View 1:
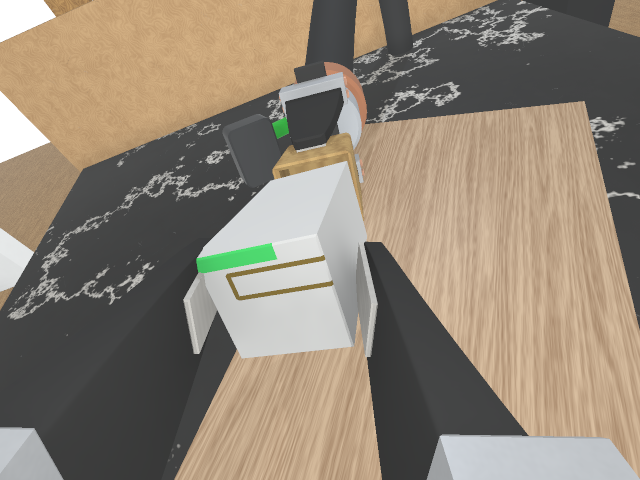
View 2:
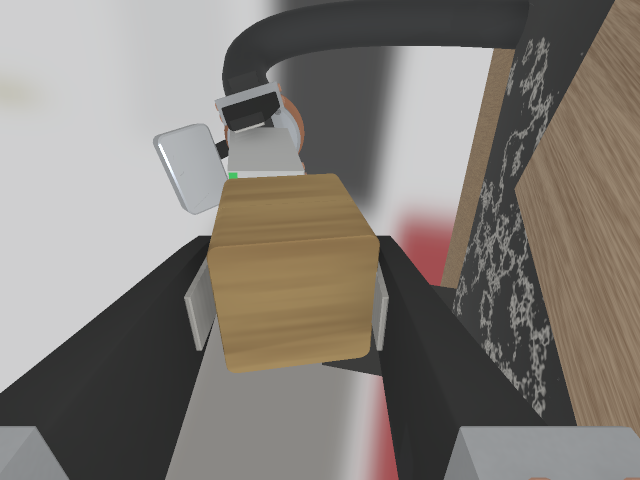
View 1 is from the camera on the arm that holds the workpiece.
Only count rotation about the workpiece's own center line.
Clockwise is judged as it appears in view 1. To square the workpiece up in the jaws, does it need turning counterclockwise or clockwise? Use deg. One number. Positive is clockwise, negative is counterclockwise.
18.5
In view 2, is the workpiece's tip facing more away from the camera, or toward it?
Toward
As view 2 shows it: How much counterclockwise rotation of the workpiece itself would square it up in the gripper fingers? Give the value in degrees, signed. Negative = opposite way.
18.5
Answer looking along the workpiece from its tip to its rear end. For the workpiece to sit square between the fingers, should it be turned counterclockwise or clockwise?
Counterclockwise
